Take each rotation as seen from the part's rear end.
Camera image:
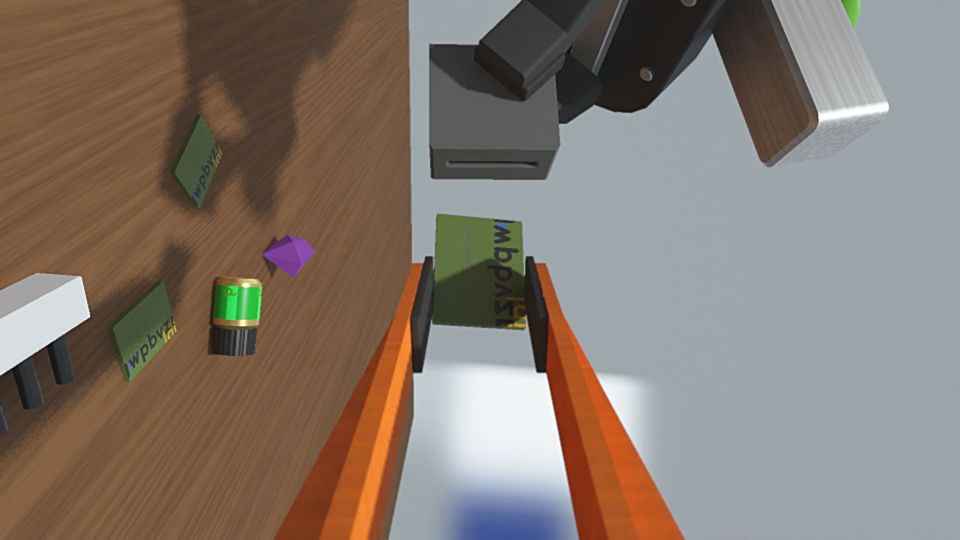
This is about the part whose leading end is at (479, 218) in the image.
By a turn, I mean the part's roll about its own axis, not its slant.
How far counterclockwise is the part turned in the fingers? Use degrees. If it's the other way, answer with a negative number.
-10
